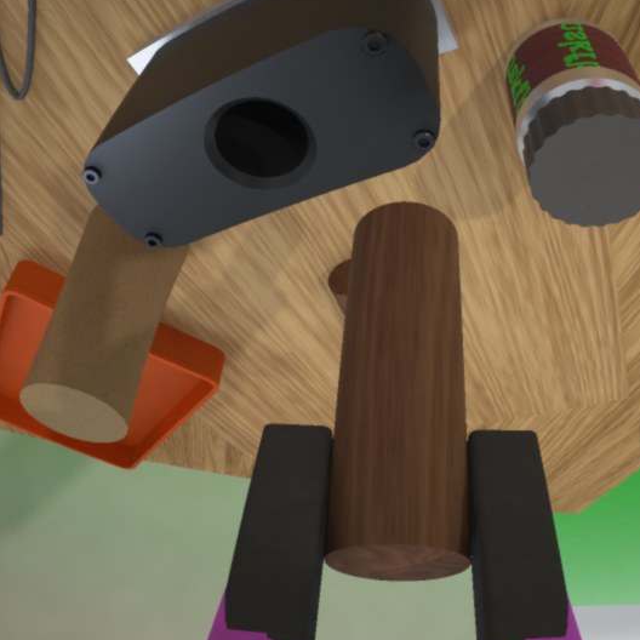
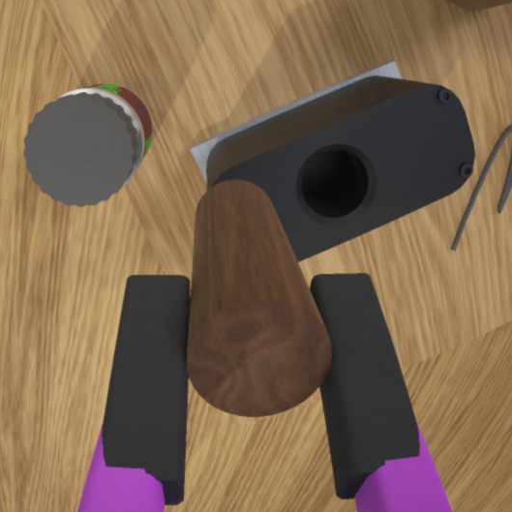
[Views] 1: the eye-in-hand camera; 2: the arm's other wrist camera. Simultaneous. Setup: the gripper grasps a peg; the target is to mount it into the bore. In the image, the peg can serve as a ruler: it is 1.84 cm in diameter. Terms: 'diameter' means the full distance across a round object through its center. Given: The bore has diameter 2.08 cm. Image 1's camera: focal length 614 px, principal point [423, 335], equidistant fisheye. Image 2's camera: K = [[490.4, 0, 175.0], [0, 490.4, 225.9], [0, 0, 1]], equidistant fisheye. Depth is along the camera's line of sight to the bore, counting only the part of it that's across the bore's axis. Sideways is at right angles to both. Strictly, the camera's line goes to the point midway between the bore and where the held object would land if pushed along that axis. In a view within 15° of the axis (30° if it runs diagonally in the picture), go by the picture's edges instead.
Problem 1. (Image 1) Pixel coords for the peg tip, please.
[405, 240]
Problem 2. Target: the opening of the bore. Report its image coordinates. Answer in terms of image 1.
[259, 146]
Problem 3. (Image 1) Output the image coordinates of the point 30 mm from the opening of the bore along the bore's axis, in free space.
[227, 246]
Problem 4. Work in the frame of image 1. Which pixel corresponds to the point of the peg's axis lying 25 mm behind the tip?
[402, 359]
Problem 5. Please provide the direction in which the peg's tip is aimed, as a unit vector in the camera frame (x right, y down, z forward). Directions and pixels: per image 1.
[0.00, -0.81, 0.59]
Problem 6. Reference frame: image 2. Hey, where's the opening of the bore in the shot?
[337, 185]
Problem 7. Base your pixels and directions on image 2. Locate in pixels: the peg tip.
[234, 218]
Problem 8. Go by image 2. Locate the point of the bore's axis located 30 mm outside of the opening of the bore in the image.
[369, 219]
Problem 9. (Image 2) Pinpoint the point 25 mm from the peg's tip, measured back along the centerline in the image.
[243, 262]
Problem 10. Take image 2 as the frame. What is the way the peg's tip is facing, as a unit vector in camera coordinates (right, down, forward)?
[0.05, -0.33, 0.94]
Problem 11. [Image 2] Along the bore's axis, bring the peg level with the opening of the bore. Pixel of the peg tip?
[228, 186]
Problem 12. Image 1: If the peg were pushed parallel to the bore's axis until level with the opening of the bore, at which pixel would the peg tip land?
[409, 145]
